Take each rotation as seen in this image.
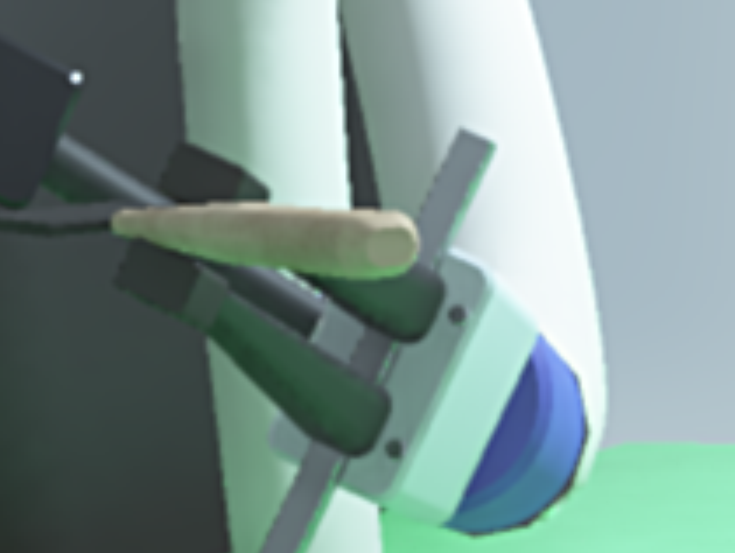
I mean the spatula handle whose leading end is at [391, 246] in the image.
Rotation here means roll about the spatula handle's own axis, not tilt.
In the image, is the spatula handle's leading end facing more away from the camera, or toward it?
toward
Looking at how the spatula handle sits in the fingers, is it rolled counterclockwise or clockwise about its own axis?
counterclockwise
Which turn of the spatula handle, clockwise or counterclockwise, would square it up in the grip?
clockwise
